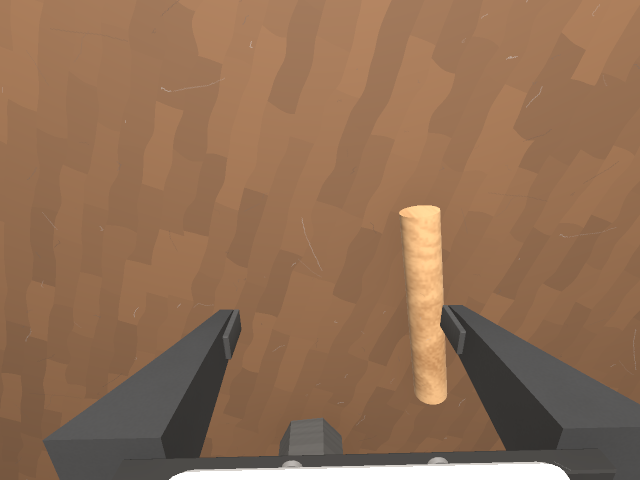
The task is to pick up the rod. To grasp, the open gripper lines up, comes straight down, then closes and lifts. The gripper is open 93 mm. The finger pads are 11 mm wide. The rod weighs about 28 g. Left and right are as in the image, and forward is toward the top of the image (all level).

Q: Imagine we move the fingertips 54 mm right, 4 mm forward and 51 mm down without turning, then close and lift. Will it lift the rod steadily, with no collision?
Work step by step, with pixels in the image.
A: Open fingertips: (347, 264) and (499, 261)
Their height above the table: 3 mm
Way in: clear.
The fingers overlap it by 19 mm from their tips.
Width at the pads: 22 mm
Once gripped, the pads press on it about 5° from head-on.
Weight: about 28 g
Center of mass: (425, 311), 30 mm horizontally from the middle of where it's gripped
The pads can hold that.
Answer: Yes

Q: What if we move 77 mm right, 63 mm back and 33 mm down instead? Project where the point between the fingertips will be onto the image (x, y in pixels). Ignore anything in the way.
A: (456, 371)

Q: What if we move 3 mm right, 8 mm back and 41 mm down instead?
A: (341, 289)
